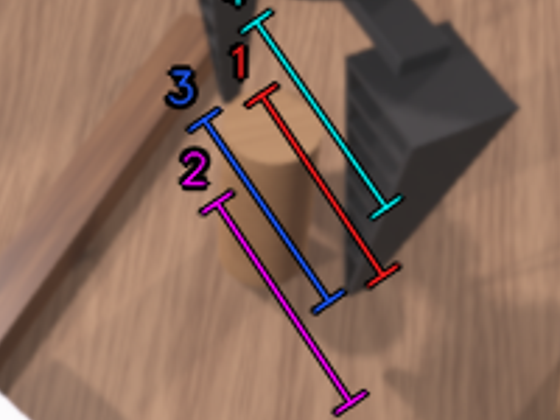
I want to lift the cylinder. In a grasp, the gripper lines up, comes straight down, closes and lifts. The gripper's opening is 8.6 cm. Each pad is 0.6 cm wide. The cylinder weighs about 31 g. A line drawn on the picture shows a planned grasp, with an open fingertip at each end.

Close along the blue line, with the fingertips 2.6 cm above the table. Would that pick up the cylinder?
Yes.
